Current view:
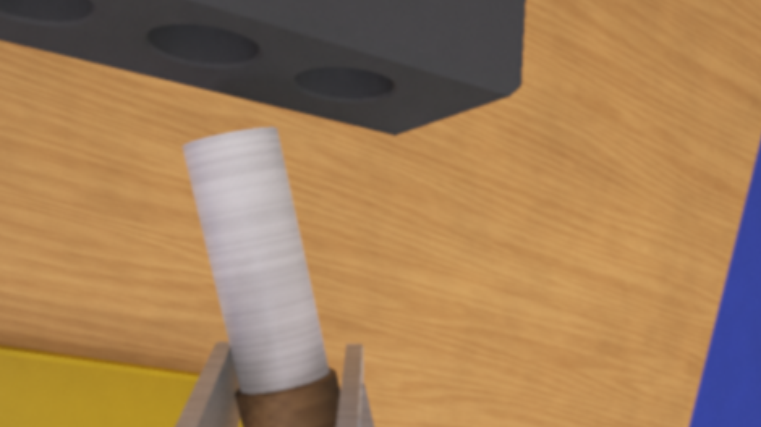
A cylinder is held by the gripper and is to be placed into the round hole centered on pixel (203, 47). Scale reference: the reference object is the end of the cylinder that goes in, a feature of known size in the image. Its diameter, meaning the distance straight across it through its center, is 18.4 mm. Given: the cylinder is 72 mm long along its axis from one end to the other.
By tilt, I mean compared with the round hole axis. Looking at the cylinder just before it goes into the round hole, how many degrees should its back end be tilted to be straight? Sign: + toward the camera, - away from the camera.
+8.6°
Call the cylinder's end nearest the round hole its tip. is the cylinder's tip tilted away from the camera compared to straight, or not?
no
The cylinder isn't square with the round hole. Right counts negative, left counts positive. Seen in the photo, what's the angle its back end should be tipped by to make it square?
16.1°
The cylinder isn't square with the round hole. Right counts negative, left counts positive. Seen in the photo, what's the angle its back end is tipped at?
-16.1°
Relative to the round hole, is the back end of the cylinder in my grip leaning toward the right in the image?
Yes
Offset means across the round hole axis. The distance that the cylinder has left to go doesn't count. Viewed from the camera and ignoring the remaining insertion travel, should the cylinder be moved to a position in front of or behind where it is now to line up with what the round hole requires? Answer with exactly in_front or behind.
in_front
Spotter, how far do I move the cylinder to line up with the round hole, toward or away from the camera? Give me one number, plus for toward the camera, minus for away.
+12.2 mm
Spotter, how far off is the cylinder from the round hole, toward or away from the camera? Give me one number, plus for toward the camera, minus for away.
-12.2 mm
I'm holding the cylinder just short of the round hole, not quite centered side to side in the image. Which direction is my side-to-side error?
Rightward.
